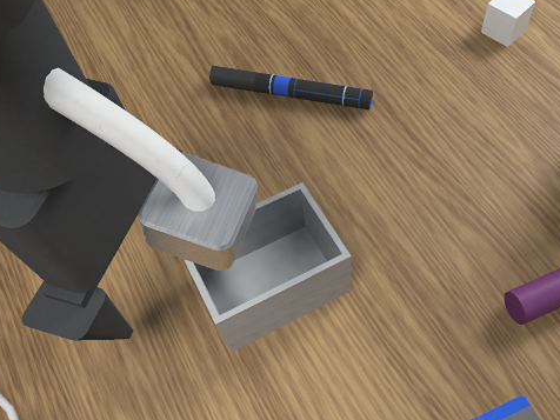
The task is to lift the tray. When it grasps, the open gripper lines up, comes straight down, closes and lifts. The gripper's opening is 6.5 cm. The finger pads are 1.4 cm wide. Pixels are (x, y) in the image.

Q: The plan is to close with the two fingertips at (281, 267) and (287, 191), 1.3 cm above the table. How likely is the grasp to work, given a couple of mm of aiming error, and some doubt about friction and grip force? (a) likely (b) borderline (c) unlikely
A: a
